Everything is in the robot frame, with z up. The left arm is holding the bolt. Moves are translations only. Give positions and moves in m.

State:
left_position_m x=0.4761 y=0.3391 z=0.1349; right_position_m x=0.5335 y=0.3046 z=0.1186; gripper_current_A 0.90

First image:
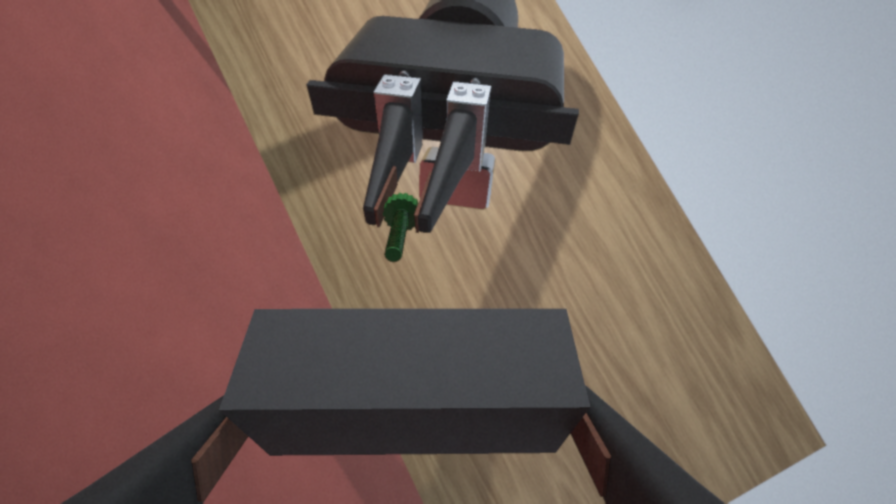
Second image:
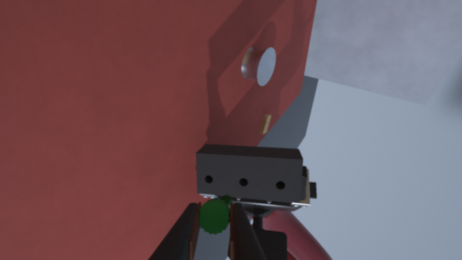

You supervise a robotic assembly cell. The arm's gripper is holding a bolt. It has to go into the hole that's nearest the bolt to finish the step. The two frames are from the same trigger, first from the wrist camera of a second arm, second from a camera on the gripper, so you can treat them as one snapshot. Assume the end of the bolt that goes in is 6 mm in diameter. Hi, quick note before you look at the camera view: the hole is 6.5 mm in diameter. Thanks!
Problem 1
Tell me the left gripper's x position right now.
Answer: 0.4761 m
